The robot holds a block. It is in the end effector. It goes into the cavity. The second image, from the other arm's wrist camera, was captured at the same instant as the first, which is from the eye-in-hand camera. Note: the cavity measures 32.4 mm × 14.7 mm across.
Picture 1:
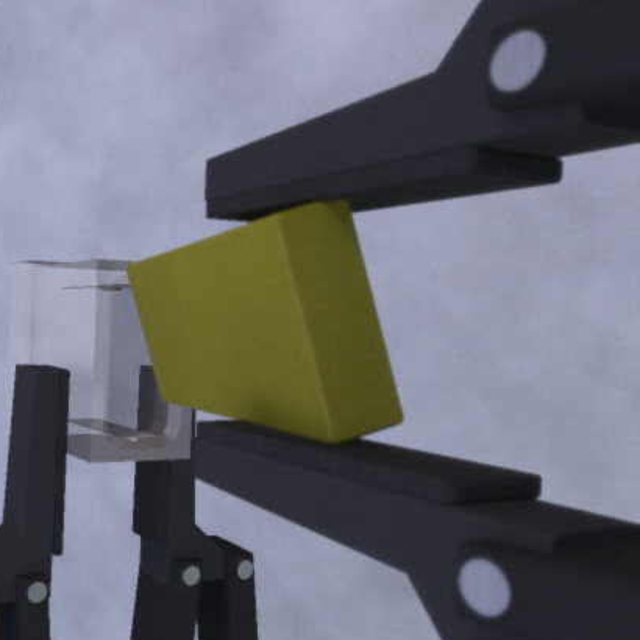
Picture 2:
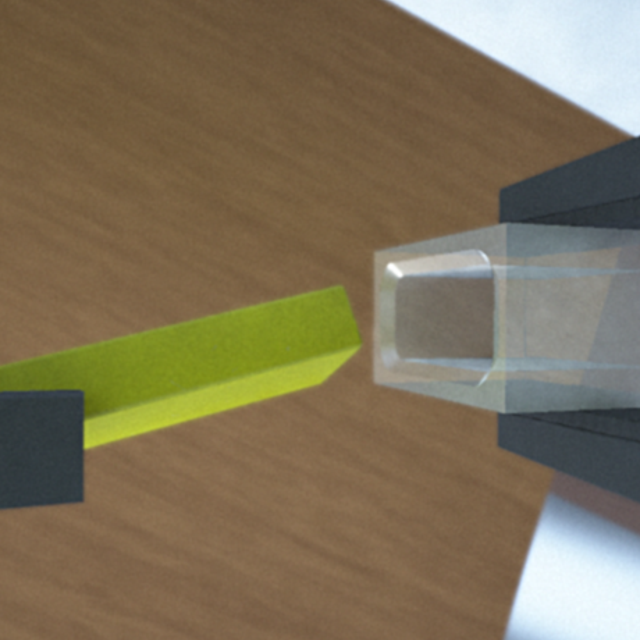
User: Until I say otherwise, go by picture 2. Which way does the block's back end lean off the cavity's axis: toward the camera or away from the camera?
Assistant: Away
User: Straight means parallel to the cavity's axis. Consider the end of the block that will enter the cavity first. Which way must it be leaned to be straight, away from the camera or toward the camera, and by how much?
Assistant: Away from the camera, 2°
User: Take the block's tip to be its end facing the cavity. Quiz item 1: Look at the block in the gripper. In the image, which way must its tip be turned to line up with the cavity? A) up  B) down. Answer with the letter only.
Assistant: B
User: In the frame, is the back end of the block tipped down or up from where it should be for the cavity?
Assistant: down
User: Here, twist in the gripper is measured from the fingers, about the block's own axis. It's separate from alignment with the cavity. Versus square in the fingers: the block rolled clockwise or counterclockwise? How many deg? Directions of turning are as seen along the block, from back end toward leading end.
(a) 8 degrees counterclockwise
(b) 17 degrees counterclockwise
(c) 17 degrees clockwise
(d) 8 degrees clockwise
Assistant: b
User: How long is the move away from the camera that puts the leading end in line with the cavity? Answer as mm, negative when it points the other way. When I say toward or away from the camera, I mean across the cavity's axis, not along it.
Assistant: -7
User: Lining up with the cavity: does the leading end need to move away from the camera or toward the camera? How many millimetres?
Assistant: Toward, 7 mm
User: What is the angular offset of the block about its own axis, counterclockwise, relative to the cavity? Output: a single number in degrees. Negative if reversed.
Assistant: 17
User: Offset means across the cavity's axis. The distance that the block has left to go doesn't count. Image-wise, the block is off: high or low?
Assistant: Low
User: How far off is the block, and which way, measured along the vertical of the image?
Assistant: 3 mm toward the bottom
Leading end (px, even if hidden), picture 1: (165, 328)
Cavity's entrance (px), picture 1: (145, 362)
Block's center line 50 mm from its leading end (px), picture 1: (289, 322)
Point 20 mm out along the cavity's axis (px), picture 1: (200, 369)
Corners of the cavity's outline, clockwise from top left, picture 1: (116, 282), (178, 285), (172, 438), (111, 440)
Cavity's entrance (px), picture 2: (427, 317)
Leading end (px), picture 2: (332, 338)
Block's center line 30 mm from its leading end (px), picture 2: (141, 388)
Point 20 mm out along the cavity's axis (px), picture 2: (303, 316)
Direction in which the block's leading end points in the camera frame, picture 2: [0.93, -0.23, 0.28]
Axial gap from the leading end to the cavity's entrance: 13 mm
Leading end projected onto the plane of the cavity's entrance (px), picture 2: (406, 338)
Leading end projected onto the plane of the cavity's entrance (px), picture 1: (132, 326)
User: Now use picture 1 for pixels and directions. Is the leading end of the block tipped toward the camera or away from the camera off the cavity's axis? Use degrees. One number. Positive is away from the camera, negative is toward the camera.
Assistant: 14
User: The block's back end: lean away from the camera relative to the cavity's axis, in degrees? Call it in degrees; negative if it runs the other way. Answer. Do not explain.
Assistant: -14
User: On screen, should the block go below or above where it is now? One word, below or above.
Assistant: below
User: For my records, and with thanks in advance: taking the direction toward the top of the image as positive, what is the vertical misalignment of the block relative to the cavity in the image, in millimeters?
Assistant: +7 mm
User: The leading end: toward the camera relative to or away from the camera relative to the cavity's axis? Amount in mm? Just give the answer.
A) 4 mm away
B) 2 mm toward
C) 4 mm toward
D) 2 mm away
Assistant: C
